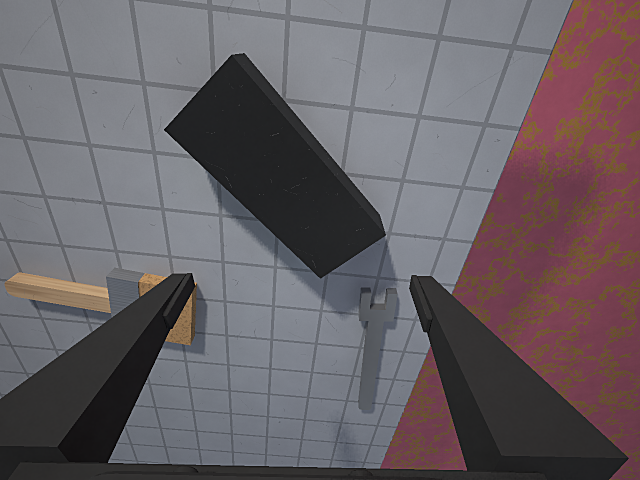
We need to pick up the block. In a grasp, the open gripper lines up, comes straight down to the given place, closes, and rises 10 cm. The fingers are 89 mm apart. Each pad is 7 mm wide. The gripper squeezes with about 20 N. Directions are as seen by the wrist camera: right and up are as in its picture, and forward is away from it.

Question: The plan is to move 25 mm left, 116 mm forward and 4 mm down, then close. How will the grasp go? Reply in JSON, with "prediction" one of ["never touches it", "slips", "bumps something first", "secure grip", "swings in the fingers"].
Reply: {"prediction": "slips"}

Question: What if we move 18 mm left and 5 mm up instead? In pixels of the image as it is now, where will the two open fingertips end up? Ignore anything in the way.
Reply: (150, 266) and (366, 268)

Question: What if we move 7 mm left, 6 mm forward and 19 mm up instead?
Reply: (182, 232) and (388, 234)

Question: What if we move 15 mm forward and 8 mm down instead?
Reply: (207, 293) and (400, 295)

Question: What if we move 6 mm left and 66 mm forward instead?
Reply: (225, 266) and (370, 267)

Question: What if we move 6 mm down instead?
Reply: (194, 293) and (409, 296)

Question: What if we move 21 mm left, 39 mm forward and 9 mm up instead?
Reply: (183, 252) and (350, 254)
